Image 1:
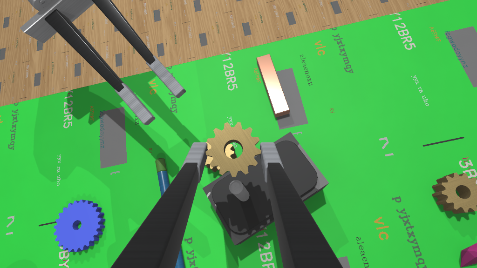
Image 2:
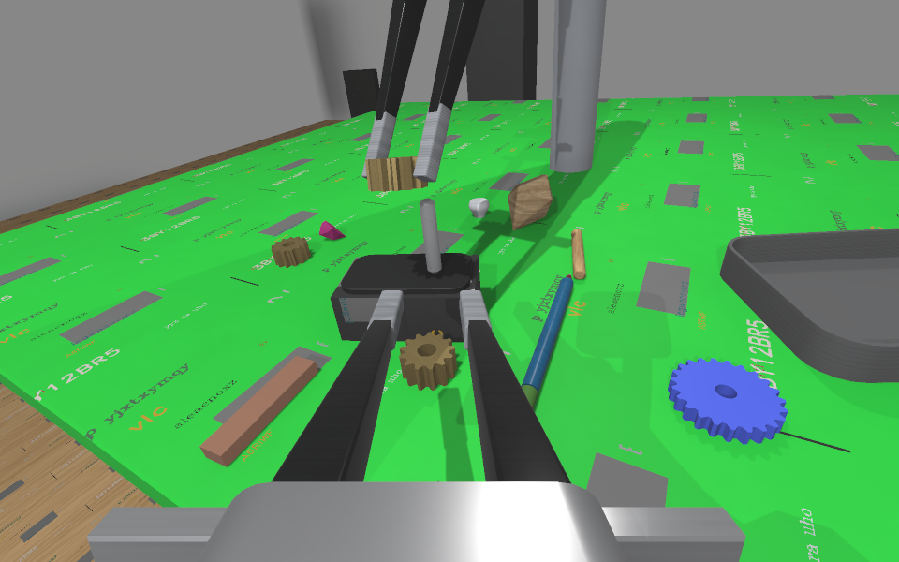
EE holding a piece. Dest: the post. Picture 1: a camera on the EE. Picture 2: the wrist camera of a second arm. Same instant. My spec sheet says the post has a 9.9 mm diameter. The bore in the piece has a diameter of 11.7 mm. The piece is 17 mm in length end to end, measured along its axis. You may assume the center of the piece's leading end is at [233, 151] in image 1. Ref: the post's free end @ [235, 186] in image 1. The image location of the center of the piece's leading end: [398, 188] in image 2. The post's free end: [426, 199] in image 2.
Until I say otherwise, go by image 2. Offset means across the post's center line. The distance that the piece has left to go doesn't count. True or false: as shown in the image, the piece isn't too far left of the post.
False
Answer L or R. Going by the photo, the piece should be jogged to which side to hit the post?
R
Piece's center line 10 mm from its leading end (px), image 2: [396, 170]
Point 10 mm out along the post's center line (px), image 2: [424, 184]
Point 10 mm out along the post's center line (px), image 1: [233, 184]
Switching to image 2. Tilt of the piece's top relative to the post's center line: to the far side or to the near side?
Far side
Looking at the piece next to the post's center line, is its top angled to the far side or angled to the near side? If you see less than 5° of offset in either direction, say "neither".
Far side
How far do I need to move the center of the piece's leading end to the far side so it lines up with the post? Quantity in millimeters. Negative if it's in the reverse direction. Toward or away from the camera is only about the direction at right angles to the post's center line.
+14.6
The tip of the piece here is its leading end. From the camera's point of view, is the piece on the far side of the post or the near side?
The near side
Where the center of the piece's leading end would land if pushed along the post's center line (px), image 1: [236, 156]
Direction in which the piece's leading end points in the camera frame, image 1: [0.00, 0.13, 0.99]
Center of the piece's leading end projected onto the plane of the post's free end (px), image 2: [401, 211]
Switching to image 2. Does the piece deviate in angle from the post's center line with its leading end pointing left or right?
Left
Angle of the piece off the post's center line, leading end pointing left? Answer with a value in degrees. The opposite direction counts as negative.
+3
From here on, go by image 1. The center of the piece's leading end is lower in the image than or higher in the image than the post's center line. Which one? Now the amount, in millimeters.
21.5 mm higher
